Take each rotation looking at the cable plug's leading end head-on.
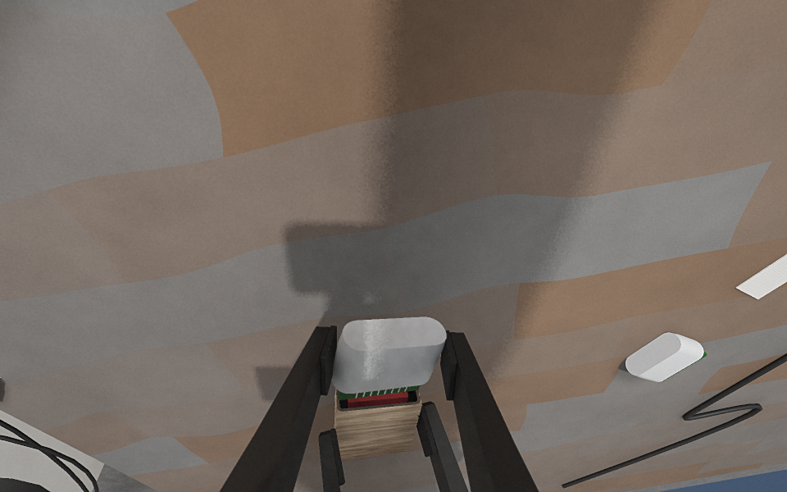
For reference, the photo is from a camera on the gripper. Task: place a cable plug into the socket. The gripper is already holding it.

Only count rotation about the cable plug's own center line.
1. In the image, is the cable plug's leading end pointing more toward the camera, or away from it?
away
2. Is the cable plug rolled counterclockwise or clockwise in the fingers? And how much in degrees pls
clockwise, 18°
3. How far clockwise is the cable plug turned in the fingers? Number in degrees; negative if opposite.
18
